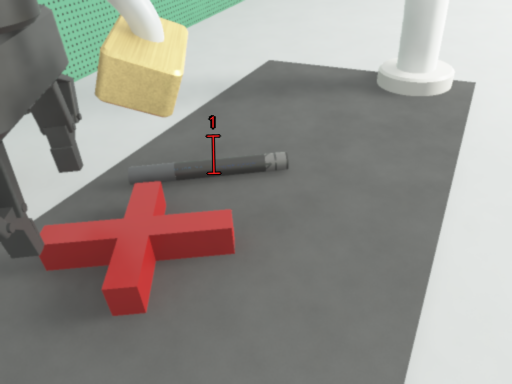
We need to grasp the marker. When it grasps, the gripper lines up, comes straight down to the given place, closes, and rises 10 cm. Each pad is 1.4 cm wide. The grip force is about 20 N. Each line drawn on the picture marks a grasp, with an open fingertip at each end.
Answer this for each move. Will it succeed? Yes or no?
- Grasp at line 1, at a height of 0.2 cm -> No
